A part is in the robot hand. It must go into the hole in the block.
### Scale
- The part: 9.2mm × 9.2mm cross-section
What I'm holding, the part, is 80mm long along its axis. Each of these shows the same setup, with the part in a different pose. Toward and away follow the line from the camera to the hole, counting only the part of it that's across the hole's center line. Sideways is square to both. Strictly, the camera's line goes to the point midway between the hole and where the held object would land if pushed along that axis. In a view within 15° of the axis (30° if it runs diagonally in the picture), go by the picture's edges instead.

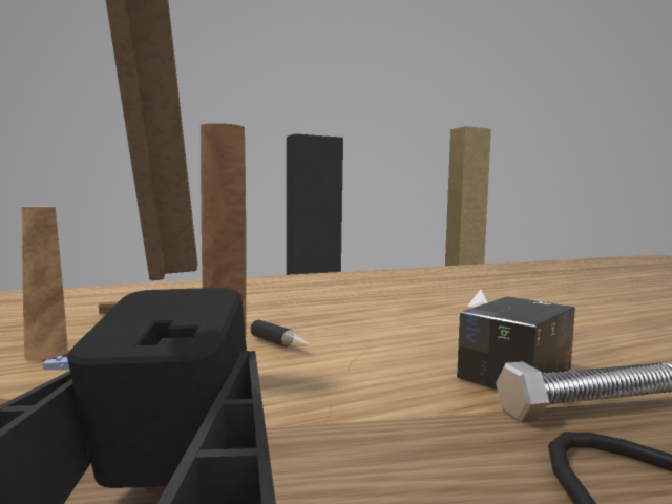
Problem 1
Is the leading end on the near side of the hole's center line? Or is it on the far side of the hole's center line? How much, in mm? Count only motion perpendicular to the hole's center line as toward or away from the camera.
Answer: far side, 3.5 mm
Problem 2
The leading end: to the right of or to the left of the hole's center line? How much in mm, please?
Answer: right, 2.6 mm
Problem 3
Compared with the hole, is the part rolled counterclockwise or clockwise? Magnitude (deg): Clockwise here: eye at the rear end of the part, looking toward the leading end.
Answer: counterclockwise, 13°
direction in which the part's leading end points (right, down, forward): [-0.01, 0.92, 0.39]

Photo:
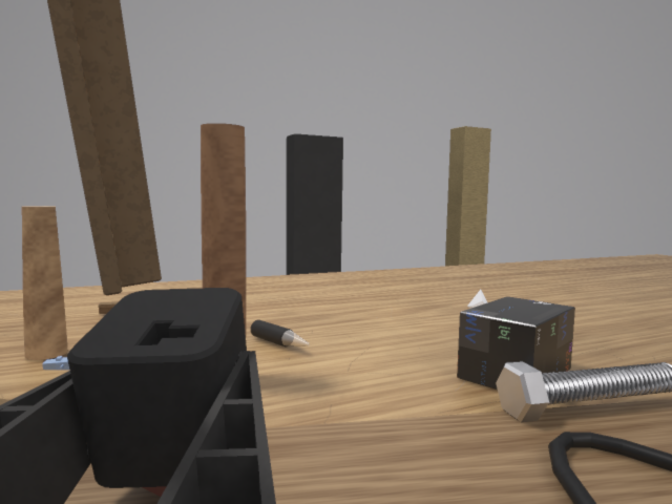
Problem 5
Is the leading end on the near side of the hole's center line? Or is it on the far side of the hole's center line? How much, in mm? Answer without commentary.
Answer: near side, 11.8 mm
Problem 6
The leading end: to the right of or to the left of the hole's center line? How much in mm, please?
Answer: left, 5.2 mm
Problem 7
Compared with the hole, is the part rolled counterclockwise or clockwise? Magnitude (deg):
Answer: counterclockwise, 23°
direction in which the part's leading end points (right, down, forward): [0.03, 0.95, 0.31]

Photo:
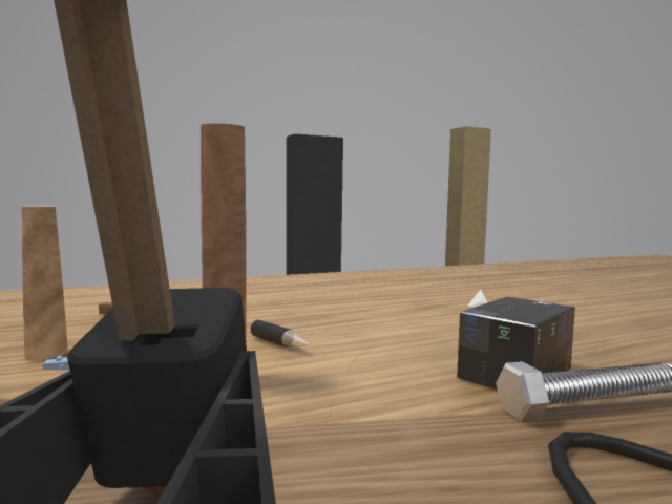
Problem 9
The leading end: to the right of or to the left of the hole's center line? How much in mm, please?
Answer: left, 3.8 mm
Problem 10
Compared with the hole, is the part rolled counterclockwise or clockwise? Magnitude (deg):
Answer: clockwise, 1°
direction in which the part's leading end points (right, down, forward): [0.03, 0.95, 0.31]

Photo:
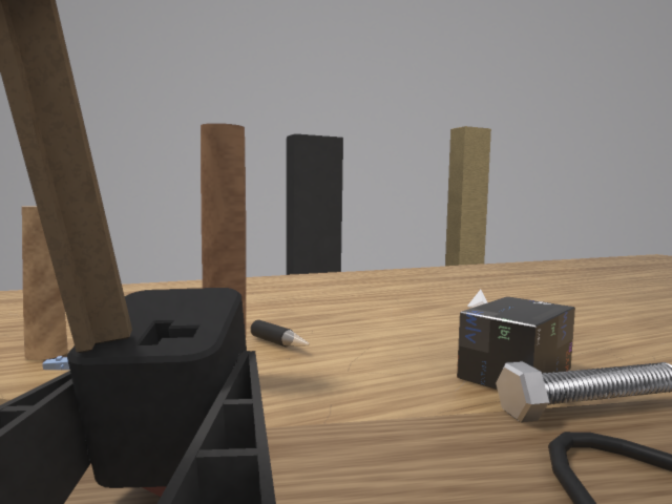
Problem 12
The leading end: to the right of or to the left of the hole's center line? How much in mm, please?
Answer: left, 12.1 mm
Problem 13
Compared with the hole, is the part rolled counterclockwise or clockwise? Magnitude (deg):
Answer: counterclockwise, 14°
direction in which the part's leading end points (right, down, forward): [0.09, 0.96, 0.28]

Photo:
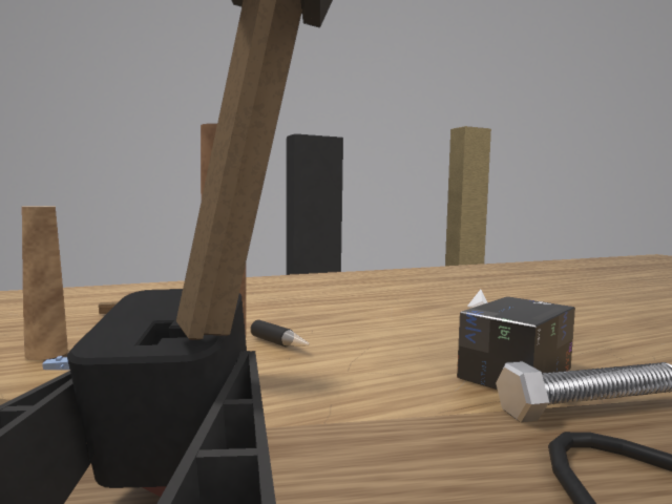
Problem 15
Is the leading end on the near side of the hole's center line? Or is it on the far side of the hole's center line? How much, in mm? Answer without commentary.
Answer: near side, 7.3 mm
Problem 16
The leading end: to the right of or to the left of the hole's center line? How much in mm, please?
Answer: right, 6.5 mm
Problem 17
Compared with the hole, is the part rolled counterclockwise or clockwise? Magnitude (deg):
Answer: counterclockwise, 30°
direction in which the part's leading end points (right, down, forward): [-0.24, 0.96, 0.12]

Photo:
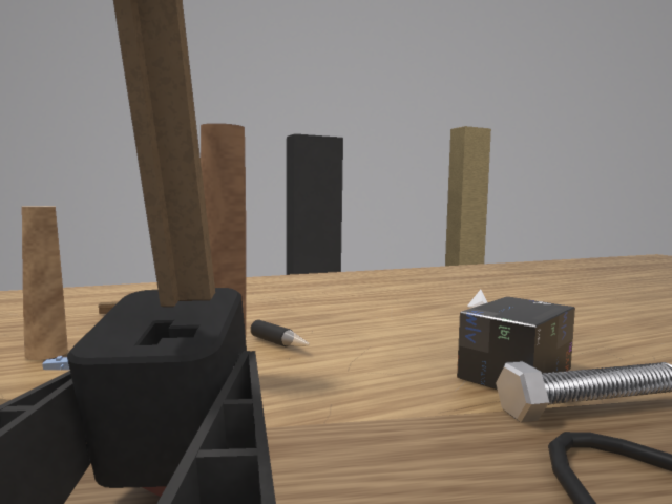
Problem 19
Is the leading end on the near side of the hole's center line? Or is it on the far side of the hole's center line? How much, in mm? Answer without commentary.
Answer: near side, 1.9 mm
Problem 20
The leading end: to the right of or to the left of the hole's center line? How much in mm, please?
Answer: right, 4.9 mm
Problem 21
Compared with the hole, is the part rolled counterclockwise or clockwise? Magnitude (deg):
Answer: clockwise, 2°
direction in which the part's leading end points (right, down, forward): [0.02, 0.95, 0.32]

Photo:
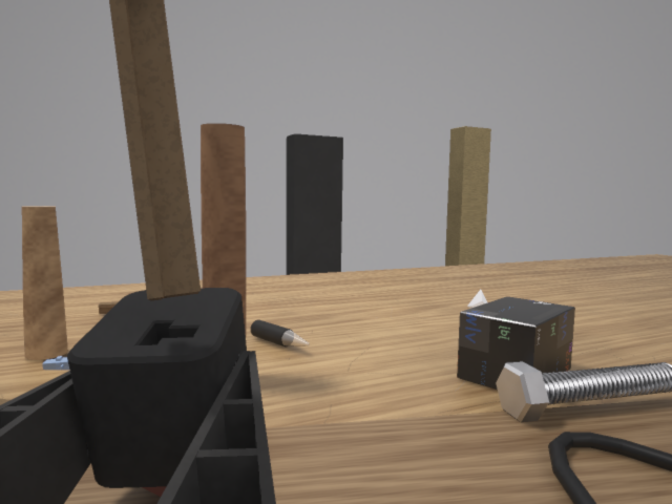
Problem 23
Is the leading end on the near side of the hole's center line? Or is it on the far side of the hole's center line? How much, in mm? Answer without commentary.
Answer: near side, 4.8 mm
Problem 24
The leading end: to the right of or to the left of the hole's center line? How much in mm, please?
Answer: right, 2.1 mm
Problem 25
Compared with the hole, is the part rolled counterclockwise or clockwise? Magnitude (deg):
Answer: counterclockwise, 13°
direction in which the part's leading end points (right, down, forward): [0.12, 0.99, 0.01]

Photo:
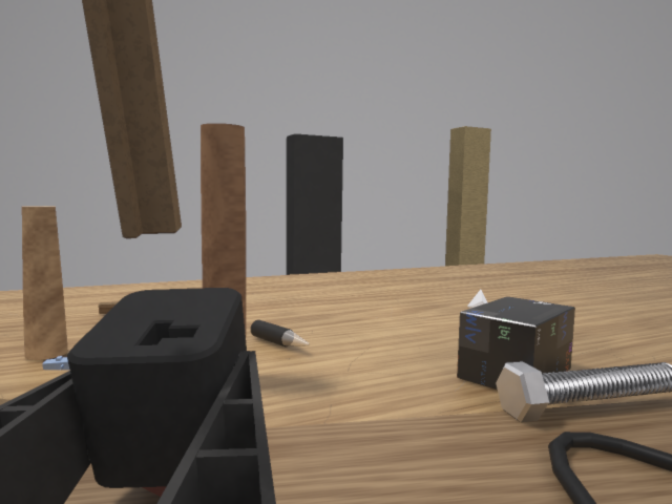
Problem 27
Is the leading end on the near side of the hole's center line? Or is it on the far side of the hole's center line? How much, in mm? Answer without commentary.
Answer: 0.0 mm
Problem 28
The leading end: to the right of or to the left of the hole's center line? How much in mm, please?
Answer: 0.0 mm
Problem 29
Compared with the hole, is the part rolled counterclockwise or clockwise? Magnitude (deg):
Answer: 0°
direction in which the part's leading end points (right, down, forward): [0.03, 0.95, 0.31]
